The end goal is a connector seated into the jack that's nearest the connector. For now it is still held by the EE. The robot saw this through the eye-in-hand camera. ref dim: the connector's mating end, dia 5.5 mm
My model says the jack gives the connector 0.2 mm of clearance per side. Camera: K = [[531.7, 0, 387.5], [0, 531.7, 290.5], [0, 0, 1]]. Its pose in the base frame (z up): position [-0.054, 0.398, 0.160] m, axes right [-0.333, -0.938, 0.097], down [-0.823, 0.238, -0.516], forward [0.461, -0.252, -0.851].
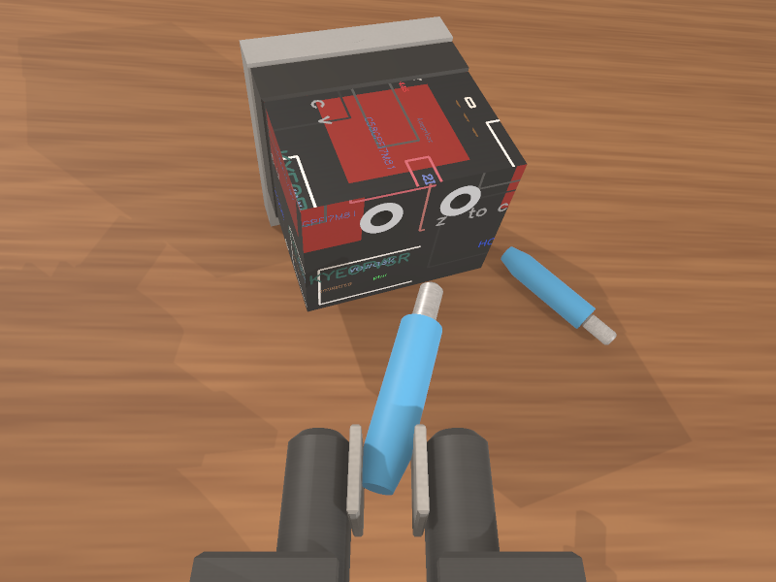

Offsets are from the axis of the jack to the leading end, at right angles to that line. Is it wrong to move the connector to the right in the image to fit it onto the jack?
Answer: Yes

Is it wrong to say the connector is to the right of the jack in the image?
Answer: No

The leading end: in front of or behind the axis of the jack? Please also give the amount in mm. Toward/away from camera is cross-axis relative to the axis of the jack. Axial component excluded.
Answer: behind, 4.7 mm

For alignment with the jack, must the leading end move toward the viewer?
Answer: yes

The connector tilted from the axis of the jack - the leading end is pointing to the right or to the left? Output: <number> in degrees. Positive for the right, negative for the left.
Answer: 32

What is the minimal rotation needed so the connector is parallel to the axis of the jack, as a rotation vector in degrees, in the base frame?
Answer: [0, -2, 35]

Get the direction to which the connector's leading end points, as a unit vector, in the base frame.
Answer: [0.82, -0.57, -0.03]

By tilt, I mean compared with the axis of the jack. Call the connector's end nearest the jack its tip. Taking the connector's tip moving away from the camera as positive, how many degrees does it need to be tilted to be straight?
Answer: -15°

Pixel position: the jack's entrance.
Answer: [381, 218]

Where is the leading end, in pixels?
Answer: [432, 286]

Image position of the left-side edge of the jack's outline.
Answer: [370, 223]

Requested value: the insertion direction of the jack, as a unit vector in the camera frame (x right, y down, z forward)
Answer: [-0.33, -0.82, 0.46]

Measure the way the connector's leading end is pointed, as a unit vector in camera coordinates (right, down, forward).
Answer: [0.26, -0.80, 0.55]

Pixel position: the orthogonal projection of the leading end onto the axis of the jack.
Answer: [410, 286]

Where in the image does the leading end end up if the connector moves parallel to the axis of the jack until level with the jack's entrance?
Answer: [402, 220]
